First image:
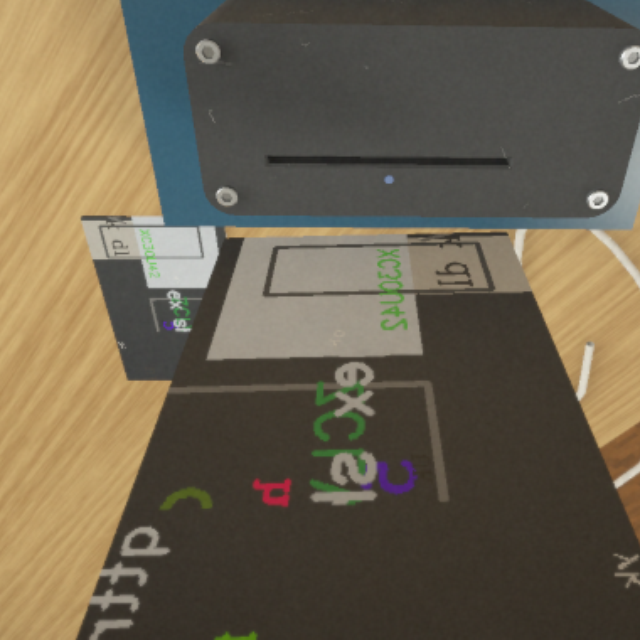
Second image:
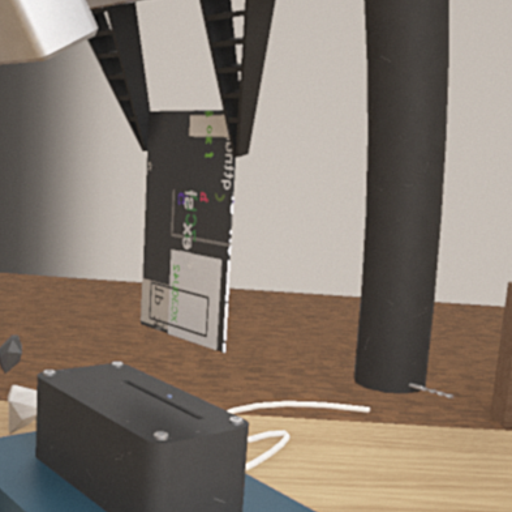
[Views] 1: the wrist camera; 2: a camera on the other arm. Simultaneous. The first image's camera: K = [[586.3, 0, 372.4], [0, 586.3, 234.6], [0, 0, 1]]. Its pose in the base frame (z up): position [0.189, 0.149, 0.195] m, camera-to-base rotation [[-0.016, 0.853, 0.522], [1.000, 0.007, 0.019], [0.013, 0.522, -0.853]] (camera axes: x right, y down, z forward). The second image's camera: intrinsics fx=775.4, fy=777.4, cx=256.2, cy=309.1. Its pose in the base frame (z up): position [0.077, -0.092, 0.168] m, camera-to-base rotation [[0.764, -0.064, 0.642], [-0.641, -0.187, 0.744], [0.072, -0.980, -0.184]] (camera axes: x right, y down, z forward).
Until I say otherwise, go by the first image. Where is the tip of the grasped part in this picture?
(366, 236)
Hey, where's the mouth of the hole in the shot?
(389, 162)
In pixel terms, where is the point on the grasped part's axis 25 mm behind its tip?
(368, 319)
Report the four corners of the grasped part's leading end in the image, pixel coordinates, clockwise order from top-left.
(231, 237), (499, 231), (499, 235), (232, 241)
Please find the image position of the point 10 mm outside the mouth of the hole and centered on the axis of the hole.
(391, 181)
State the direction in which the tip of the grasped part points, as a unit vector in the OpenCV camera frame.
[-0.02, -0.52, 0.85]
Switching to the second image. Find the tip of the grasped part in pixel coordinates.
(180, 337)
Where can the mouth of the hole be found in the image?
(160, 398)
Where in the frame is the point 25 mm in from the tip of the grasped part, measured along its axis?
(183, 273)
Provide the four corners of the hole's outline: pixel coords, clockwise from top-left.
(124, 381), (127, 380), (202, 417), (198, 418)
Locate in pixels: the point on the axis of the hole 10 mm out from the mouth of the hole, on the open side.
(161, 374)
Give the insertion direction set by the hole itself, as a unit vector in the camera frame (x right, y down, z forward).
[-0.07, 0.98, 0.18]
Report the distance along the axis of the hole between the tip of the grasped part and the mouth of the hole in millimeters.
25.5 mm
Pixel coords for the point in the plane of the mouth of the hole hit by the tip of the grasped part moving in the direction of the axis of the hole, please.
(176, 400)
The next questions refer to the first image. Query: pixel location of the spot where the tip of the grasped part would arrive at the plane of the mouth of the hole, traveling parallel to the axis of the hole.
(365, 177)
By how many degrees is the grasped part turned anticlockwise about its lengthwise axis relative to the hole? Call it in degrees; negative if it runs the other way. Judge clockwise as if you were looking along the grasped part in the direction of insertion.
+1.6
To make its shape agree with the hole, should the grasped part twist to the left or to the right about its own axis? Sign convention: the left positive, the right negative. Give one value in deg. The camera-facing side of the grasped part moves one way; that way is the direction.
-1.6
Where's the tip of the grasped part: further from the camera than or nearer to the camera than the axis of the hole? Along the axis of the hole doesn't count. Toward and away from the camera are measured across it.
Further
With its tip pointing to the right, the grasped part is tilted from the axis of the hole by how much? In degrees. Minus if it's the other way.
-0.6
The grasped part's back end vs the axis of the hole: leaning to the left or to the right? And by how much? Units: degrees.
0.6° right
